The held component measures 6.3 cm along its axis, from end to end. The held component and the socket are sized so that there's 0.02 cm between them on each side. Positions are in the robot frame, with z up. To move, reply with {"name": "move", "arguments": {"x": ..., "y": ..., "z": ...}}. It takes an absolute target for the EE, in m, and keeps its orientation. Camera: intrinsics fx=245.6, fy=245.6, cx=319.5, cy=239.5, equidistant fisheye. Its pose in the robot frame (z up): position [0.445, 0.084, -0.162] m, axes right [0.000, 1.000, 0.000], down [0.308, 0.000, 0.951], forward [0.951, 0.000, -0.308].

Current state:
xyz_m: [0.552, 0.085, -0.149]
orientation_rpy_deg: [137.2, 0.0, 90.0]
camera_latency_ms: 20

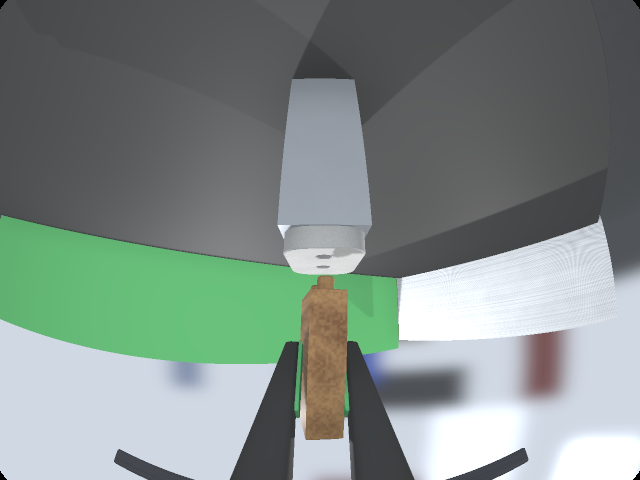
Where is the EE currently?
[0.552, 0.085, -0.149]
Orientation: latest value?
[137.2, 0.0, 90.0]
